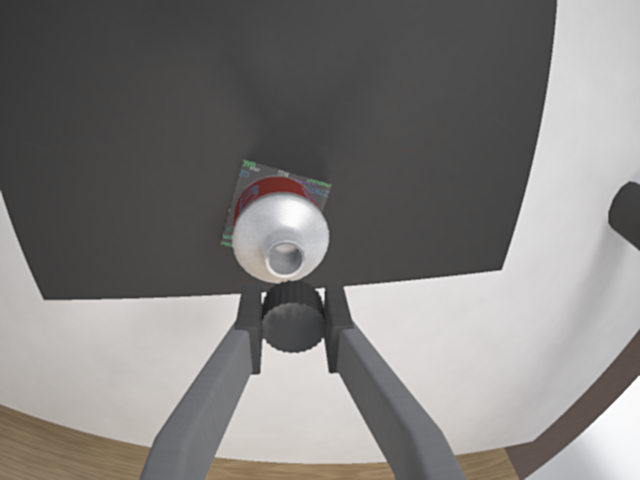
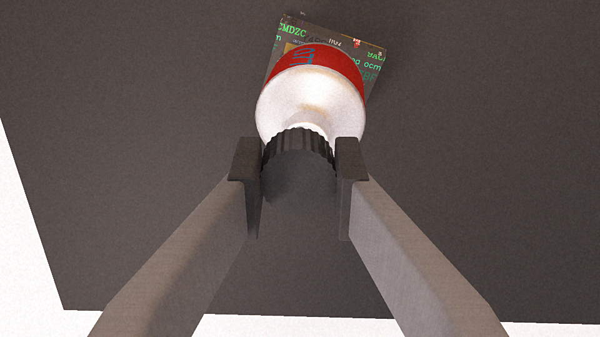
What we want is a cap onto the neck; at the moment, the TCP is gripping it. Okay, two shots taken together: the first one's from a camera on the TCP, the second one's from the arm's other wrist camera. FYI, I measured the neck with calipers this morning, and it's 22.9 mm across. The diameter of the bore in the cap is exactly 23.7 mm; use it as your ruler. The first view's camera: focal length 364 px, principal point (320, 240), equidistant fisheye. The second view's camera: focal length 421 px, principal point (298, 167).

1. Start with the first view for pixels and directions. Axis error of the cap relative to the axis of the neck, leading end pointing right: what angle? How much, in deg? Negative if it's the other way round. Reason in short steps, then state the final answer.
Leading end at (292, 305)
10 mm back along its center line: (293, 318)
If it were straight, that would be at (295, 317)
The difference has a component of 2.4 px left
At about 2.17 px/mm, that's 2.4 / 2.17 = 1.1 mm
Its tail end leans asin(1.1 / 10) = 6° that way, so its leading end points right
Answer: 6

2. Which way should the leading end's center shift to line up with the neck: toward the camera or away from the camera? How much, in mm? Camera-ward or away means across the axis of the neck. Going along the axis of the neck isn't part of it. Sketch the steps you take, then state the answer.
The first view: leading end at (292, 305), neck at (285, 260)
The second view: leading end at (298, 159), neck at (305, 143)
Let g be the gap along the axis, d the offset away from the first view's camera, and s the offset to the right in the first view
s ≈ -1.7 mm
In the first view it looks 22.1 mm out along the axis: 0.47 g + 0.88 d + 0.01 s = 22.1
In the second view it looks 7.2 mm out along the axis: 0.47 g - 0.82 d + 0.31 s = 7.2
Solving: g = 31.2 mm, d = 8.5 mm
Answer: toward, 8.5 mm
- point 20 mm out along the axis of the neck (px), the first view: (289, 278)
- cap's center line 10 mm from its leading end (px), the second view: (298, 171)
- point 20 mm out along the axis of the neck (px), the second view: (300, 164)
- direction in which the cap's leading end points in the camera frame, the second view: [0.00, -0.50, 0.87]
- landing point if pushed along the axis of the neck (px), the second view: (305, 126)
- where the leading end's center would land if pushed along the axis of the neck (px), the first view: (285, 274)
